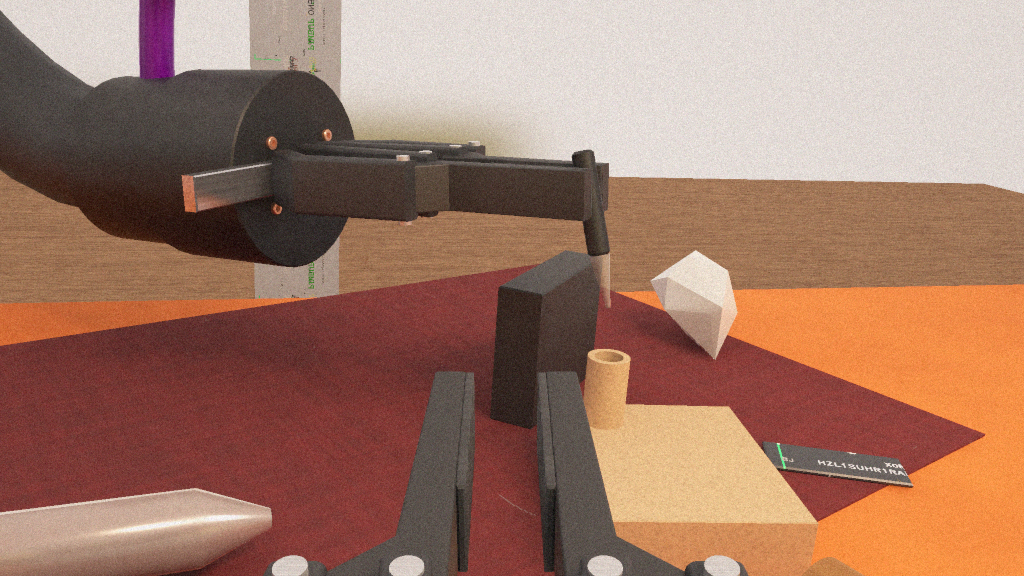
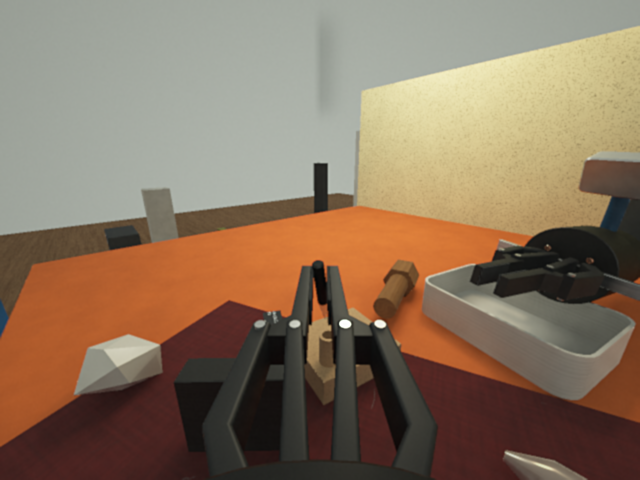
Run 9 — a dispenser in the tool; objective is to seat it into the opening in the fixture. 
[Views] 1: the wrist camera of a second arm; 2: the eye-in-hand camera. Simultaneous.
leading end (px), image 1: [608, 307]
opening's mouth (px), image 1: [609, 356]
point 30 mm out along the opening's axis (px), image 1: [617, 273]
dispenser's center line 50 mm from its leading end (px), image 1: [584, 163]
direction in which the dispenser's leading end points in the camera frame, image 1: [0.17, 0.98, 0.07]
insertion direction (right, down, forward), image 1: [-0.06, 0.95, 0.29]
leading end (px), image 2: [325, 318]
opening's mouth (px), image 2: [328, 334]
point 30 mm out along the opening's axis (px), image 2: [328, 300]
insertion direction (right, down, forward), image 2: [0.00, 0.95, 0.30]
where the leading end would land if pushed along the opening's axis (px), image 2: [325, 337]
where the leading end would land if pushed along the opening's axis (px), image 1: [603, 352]
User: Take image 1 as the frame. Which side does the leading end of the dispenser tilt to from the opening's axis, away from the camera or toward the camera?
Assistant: toward
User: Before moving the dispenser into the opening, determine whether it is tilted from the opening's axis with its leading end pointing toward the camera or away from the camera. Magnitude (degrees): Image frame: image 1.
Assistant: toward, 11°
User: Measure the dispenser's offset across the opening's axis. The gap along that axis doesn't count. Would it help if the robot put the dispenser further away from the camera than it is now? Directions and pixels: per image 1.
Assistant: No
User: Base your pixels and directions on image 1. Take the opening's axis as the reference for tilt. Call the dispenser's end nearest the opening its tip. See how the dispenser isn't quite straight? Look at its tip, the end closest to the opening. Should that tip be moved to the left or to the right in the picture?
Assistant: Left
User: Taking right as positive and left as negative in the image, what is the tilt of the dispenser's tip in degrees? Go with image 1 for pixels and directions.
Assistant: 15°
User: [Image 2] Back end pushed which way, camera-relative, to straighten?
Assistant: Away from the camera.
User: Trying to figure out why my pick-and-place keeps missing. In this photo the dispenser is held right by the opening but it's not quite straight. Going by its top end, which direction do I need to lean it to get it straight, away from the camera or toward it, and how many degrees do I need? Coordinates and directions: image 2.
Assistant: Away from the camera, 18°
